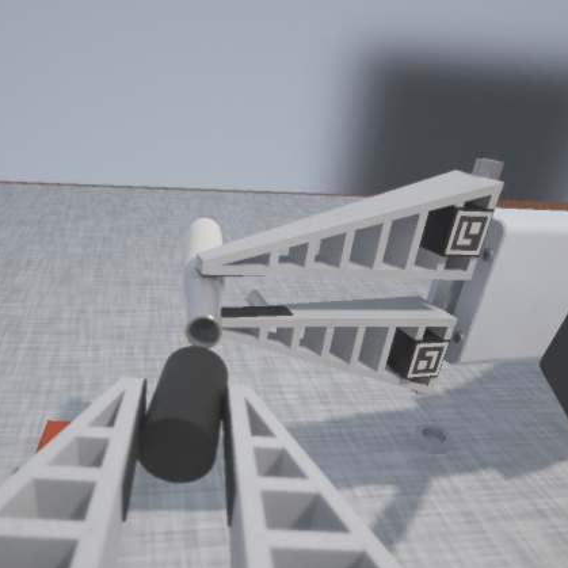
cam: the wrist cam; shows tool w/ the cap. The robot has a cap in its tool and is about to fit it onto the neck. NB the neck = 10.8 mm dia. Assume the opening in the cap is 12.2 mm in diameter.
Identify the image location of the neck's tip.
(203, 332)
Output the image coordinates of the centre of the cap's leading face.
(195, 374)
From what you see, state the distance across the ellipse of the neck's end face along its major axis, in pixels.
37
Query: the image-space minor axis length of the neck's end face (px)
34
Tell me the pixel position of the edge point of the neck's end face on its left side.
(185, 332)
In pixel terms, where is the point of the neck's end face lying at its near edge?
(204, 315)
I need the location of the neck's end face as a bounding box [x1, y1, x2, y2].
[185, 315, 222, 349]
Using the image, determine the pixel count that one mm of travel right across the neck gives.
3.5
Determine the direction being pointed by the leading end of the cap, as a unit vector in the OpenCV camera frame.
[0.08, -0.52, 0.85]
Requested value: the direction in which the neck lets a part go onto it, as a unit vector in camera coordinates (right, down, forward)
[-0.04, -0.51, 0.86]
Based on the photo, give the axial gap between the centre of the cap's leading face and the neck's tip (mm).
25.2
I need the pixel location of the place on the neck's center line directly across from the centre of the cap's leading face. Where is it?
(203, 374)
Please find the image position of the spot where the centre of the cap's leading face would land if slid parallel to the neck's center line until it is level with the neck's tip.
(197, 333)
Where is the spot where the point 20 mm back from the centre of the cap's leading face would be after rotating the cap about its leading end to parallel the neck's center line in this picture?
(194, 419)
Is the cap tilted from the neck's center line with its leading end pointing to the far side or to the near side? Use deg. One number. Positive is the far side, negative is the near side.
-1
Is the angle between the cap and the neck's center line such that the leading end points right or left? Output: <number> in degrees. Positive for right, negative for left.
6
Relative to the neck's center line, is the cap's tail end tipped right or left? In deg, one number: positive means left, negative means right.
6
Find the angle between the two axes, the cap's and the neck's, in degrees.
7
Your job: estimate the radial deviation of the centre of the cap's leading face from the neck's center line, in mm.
1.8
